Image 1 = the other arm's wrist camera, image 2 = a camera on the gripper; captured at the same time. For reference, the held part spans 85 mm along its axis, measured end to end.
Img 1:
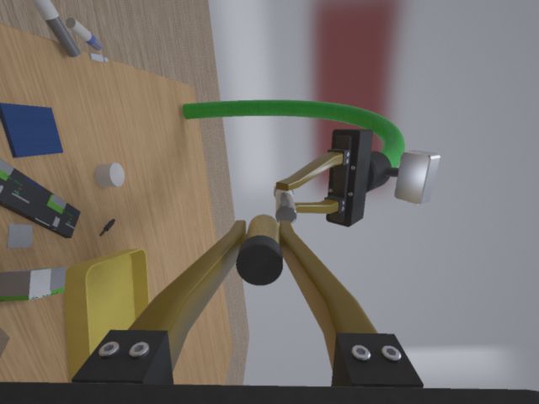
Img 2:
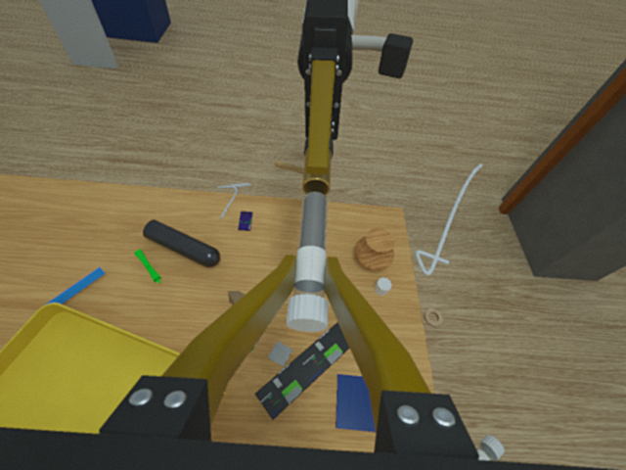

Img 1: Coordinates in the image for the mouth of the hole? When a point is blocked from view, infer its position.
[263, 228]

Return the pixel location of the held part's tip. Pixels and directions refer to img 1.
[286, 216]

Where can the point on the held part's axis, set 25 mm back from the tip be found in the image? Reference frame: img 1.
[285, 206]

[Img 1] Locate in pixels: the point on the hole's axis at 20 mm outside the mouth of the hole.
[265, 218]

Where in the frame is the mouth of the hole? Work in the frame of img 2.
[316, 188]

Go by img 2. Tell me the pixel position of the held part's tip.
[315, 199]

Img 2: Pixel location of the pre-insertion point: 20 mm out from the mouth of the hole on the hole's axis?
[314, 209]

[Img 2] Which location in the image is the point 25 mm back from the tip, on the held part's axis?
[313, 230]

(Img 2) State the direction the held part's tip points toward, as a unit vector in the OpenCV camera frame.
[0.06, -0.83, 0.56]

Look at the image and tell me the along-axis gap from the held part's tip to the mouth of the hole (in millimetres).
25.1

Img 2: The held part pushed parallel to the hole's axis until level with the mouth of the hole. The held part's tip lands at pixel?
[317, 172]

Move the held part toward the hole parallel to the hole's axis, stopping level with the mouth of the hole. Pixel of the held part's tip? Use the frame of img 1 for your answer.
[287, 228]

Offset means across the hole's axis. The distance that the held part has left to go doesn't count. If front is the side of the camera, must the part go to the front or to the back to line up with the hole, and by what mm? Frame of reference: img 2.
To the back, 16.4 mm.

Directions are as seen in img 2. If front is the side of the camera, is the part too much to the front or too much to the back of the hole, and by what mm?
Too much to the front, 16.4 mm.

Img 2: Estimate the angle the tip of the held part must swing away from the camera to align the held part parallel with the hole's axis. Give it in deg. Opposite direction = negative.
0

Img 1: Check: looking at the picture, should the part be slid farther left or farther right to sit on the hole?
Farther left
